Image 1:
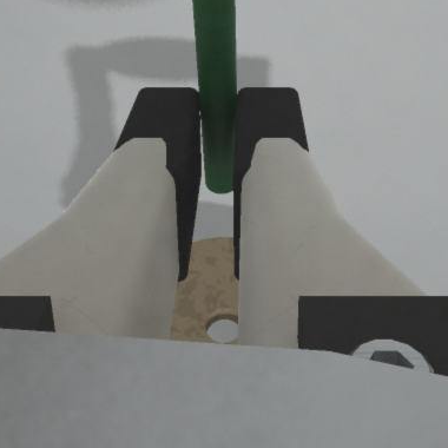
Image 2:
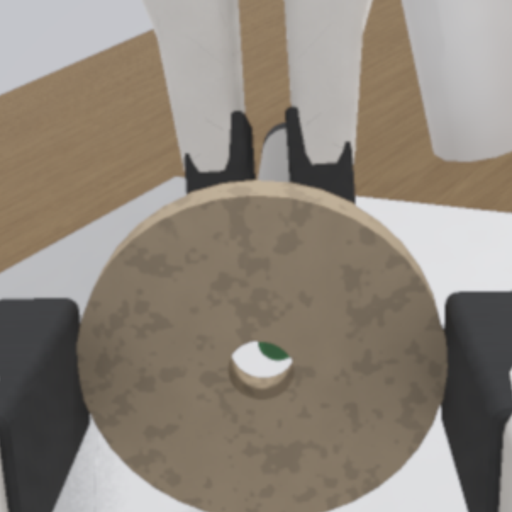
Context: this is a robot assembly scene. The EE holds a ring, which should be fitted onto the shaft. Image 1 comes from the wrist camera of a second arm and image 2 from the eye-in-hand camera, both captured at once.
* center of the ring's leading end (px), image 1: x=223, y=324
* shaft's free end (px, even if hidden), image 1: x=221, y=184
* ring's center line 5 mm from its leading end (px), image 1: x=224, y=336
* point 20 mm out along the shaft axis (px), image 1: x=224, y=248
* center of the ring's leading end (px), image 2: x=263, y=349
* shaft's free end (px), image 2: x=277, y=345
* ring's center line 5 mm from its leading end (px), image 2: x=261, y=370
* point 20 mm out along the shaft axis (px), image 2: x=273, y=413
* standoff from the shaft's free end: 27.6 mm
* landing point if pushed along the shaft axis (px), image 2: x=270, y=264
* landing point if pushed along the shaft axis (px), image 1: x=219, y=242
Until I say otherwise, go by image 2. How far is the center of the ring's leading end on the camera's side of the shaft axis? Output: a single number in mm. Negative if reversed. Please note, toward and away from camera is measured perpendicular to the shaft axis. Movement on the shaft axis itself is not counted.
12.5
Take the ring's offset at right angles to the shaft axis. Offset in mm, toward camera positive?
12.5 mm
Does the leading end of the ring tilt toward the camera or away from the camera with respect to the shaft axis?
toward
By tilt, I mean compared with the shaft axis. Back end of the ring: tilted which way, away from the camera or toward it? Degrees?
Away from the camera, 3°
